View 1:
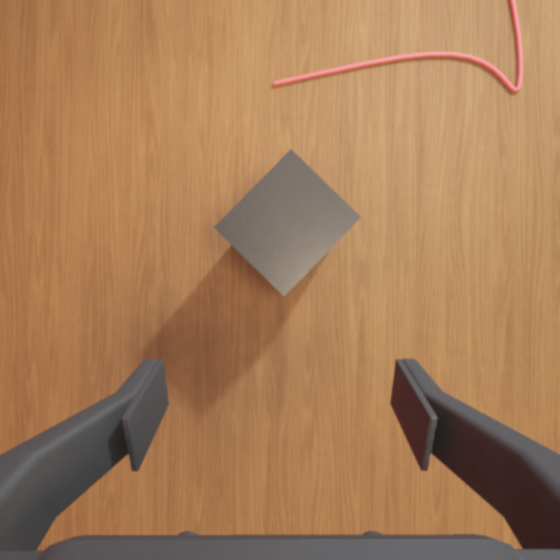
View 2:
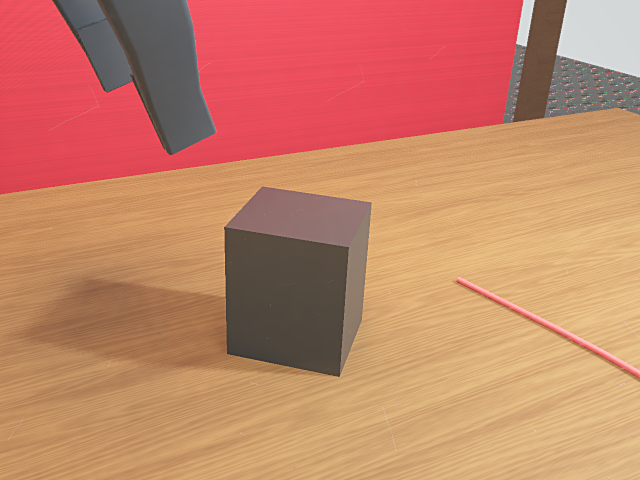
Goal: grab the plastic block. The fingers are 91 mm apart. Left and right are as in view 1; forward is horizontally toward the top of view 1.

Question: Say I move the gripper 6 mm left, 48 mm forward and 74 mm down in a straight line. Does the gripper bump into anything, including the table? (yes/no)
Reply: no
